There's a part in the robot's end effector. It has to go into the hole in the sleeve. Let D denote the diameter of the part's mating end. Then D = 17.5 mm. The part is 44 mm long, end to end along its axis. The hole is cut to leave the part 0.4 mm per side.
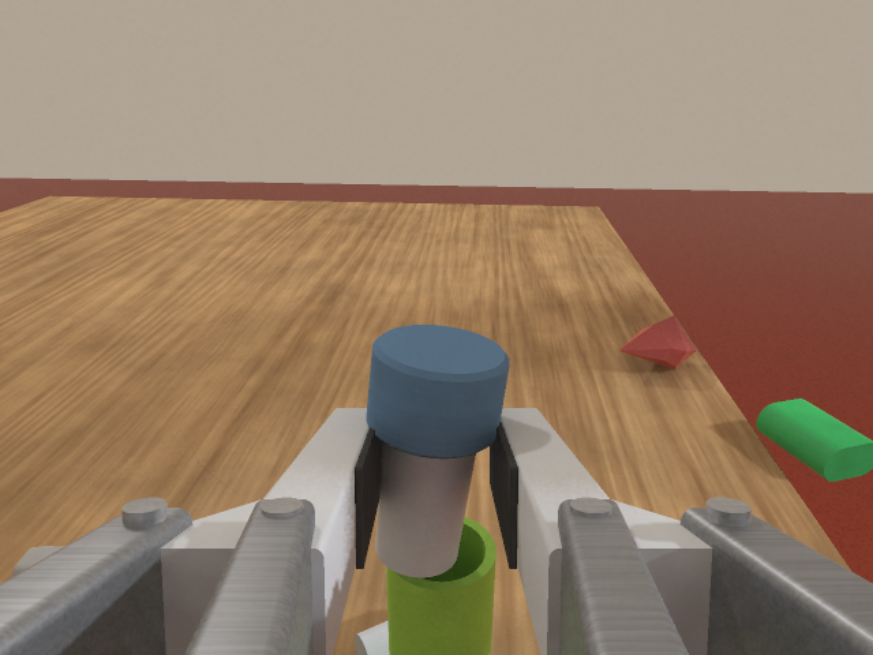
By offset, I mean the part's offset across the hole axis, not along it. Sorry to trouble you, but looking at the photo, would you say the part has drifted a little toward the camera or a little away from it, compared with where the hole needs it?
toward
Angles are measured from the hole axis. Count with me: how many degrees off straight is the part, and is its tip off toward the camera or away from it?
3 degrees, toward the camera.
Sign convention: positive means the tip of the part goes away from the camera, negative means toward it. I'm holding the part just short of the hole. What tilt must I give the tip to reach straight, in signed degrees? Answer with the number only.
3
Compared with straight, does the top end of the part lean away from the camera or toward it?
away
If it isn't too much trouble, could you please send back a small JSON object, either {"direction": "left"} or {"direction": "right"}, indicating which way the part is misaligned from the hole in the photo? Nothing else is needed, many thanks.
{"direction": "left"}
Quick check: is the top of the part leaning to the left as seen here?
No.
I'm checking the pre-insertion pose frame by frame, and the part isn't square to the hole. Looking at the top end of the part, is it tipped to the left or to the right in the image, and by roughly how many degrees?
To the right, about 6°
